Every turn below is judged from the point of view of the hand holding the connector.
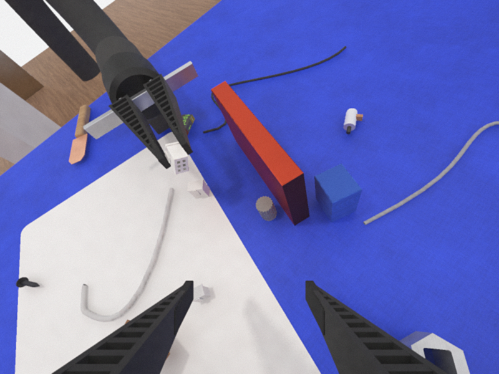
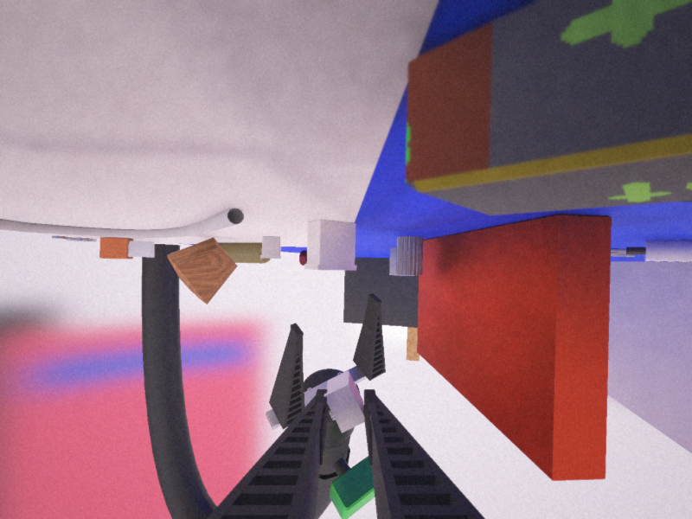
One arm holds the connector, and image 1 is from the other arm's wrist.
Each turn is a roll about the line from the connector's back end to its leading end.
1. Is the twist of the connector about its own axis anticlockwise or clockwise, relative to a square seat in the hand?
anticlockwise
